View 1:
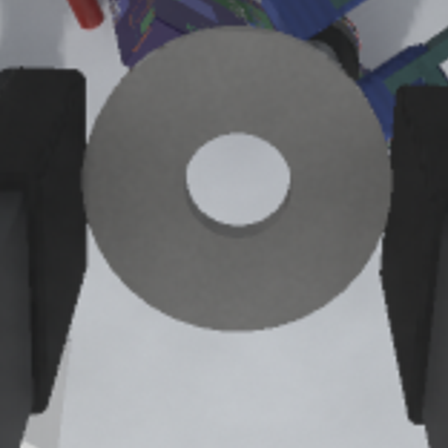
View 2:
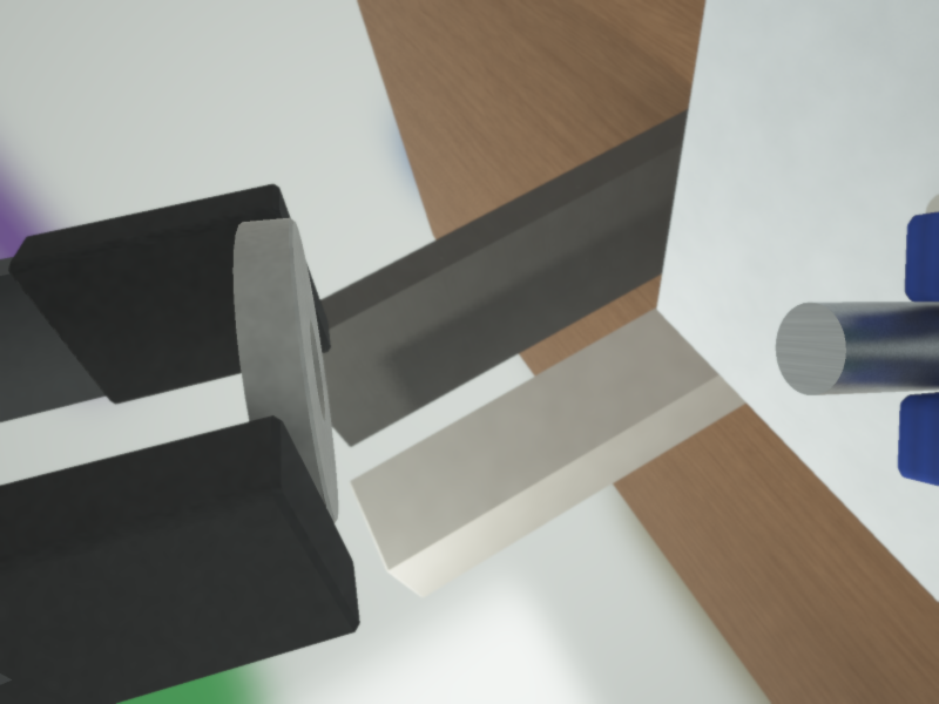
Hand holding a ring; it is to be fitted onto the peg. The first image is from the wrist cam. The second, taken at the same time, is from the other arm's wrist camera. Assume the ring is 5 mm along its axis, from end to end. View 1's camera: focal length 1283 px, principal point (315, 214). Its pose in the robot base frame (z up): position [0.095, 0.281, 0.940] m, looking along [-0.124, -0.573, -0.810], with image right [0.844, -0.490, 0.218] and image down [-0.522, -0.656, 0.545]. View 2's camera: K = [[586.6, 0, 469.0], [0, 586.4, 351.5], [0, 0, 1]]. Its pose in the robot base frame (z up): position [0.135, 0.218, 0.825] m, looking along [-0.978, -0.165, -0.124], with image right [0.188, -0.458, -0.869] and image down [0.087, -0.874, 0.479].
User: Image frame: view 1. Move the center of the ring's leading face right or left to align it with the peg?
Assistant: Right
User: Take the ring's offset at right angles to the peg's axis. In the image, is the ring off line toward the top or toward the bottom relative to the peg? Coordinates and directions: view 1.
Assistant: Toward the bottom
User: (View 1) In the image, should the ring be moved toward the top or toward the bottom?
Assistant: Top
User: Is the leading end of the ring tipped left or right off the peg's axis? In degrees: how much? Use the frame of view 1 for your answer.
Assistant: 4.6° left
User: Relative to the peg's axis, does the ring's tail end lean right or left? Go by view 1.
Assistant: Right
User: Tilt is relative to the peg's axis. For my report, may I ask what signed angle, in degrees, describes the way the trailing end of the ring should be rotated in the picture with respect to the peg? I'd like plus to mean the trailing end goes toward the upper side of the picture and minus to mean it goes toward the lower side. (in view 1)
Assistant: +4.7°
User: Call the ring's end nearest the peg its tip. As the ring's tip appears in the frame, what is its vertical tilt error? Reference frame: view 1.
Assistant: Tip tilted up
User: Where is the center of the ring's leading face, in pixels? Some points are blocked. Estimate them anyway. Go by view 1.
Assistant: (238, 175)
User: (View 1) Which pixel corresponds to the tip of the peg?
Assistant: (301, 88)
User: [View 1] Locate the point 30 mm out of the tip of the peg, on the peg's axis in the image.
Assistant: (289, 110)
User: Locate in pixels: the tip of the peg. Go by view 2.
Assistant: (808, 348)
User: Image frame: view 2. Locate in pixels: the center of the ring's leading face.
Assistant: (317, 370)
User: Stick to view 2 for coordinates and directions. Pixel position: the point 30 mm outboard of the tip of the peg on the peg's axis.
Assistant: (538, 355)
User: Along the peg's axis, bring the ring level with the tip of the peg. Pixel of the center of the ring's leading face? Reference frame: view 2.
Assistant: (769, 357)
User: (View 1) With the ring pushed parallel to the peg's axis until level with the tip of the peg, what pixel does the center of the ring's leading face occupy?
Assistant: (271, 120)
